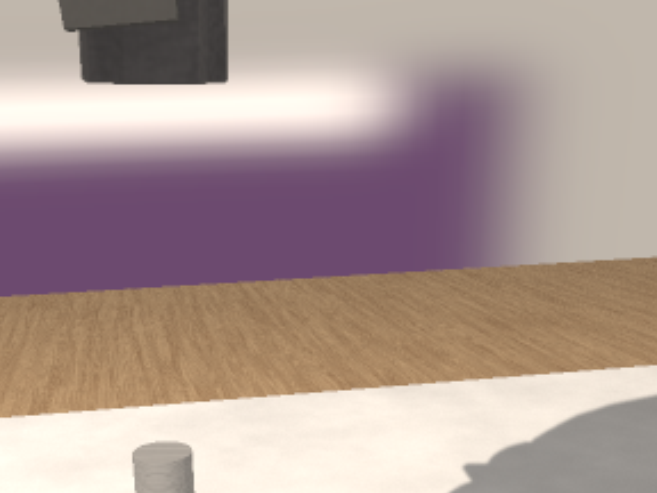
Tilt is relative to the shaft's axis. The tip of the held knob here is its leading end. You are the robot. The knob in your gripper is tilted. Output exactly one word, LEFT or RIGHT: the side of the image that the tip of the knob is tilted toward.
LEFT
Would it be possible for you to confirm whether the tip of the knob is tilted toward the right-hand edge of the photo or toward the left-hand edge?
It is tilted toward the left-hand edge.
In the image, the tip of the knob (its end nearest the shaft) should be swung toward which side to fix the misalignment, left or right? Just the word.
right
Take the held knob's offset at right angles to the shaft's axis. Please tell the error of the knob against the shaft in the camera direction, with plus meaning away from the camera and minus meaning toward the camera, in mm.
+2.9 mm
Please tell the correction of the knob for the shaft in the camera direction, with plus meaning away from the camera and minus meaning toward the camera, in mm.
-2.9 mm
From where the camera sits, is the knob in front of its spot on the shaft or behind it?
behind
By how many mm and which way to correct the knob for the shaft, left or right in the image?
2.3 mm left
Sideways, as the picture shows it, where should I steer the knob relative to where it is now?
Further left
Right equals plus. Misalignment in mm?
2.3 mm
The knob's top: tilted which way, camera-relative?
Toward the camera.
